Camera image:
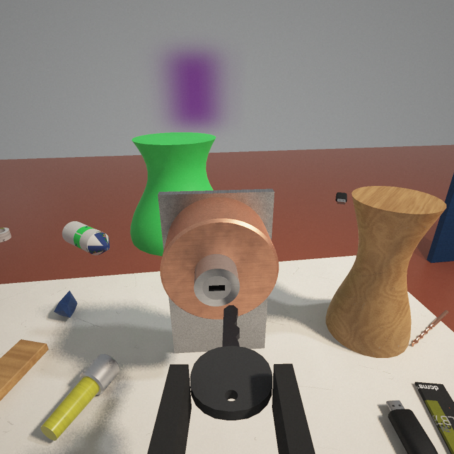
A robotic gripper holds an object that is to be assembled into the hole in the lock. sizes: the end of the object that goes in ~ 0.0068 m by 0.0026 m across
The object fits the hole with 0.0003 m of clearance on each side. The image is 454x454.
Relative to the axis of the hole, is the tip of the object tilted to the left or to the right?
Right
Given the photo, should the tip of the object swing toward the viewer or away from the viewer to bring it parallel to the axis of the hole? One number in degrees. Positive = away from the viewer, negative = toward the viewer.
-6
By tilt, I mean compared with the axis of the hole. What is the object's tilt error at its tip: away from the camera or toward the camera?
The tip is off by 6° away from the camera.
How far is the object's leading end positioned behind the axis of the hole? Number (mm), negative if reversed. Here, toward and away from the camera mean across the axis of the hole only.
11
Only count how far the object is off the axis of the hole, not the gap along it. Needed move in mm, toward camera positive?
11 mm
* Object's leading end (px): [231, 307]
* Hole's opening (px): [216, 288]
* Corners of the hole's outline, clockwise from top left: [208, 285], [225, 284], [225, 290], [208, 291]
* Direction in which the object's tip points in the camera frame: [0.01, -0.32, 0.95]
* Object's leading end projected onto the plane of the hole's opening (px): [231, 305]
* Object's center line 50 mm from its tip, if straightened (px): [244, 414]
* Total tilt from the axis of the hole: 7 degrees
